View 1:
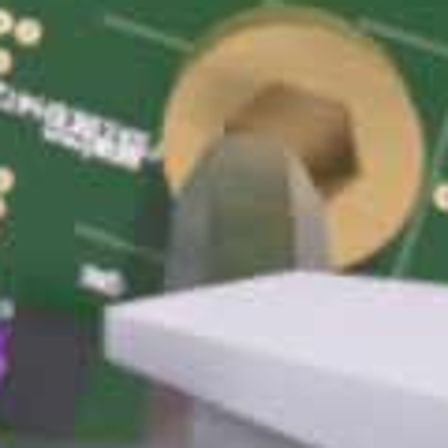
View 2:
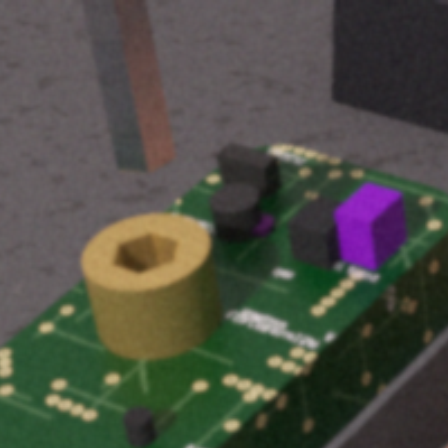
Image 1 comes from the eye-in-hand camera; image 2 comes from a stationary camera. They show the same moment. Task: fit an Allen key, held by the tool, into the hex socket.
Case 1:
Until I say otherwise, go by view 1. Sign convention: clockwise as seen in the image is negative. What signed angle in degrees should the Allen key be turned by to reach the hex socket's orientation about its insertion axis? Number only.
-16.4

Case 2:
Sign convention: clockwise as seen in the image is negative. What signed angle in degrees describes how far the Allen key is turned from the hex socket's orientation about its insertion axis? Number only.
16.4

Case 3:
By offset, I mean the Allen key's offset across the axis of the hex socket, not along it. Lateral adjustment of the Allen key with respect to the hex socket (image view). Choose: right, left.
Right

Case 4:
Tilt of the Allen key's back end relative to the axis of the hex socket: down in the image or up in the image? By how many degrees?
0.0°

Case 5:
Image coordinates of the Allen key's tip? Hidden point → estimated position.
(249,193)

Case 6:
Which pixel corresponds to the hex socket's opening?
(290,149)

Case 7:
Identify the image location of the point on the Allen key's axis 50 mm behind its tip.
(250,419)

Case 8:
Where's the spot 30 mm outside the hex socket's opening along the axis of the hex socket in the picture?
(300,243)

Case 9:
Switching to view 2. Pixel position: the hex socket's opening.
(145,251)

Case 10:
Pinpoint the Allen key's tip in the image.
(145,158)

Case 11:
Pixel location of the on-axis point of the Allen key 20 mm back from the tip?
(118,25)

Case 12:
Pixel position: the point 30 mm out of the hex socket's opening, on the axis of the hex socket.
(105,62)

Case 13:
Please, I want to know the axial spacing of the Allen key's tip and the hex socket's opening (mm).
15.4 mm

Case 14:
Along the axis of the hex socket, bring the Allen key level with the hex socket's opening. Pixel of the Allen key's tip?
(165,252)

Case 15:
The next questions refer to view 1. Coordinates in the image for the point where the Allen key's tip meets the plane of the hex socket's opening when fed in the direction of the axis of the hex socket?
(249,150)
